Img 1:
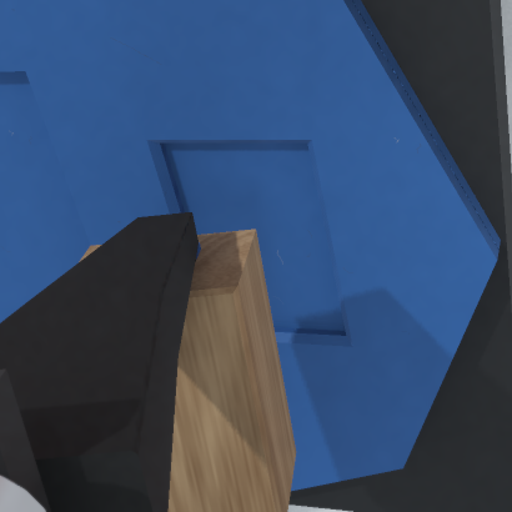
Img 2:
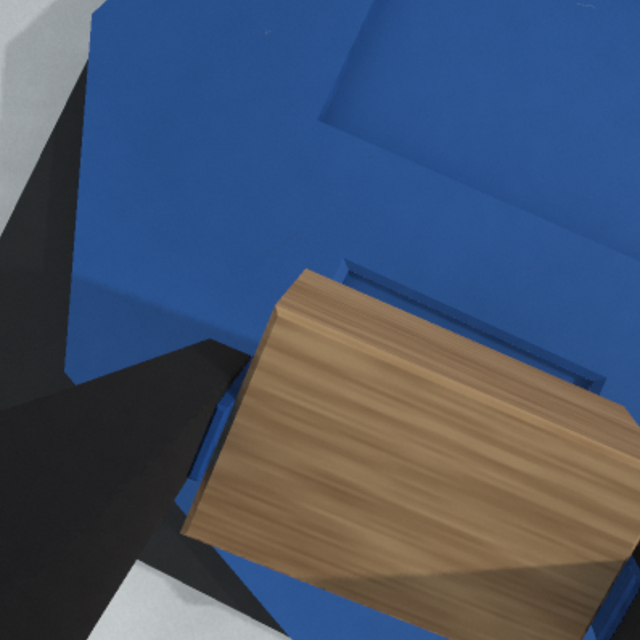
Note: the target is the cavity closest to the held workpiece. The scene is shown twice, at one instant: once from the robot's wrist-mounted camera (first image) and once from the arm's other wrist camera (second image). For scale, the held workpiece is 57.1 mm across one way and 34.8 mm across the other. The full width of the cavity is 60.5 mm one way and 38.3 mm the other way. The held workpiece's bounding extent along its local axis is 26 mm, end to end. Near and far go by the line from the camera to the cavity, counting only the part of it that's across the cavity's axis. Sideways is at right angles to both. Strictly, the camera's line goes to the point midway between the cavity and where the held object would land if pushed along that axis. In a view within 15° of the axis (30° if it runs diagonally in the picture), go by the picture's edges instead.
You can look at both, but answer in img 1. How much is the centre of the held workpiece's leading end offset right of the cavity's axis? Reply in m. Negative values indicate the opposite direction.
0.0003

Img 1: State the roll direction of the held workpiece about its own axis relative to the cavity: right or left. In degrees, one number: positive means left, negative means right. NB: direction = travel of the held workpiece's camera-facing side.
0.0

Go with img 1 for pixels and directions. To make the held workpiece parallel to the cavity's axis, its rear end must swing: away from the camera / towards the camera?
away

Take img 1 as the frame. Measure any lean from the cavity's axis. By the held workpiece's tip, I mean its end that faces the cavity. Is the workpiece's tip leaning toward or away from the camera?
It's leaning away from the camera.

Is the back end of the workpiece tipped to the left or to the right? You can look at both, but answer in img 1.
right
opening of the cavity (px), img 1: (255, 248)
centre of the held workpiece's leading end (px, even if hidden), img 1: (199, 351)
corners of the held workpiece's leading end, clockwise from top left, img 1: (97, 247), (253, 231), (292, 446), (151, 459)
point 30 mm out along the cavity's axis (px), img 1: (210, 329)
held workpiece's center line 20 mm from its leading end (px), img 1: (179, 409)
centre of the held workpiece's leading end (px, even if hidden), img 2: (424, 427)
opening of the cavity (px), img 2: (433, 403)
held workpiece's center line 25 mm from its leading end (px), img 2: (425, 506)
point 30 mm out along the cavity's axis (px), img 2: (427, 420)
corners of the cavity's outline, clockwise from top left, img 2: (347, 269), (594, 382), (523, 543), (275, 424)
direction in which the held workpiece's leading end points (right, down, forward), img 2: [0.00, -0.20, 0.98]
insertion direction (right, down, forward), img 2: [0.06, 0.08, 1.00]
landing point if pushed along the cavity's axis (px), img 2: (432, 404)
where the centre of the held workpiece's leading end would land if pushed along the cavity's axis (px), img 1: (256, 248)
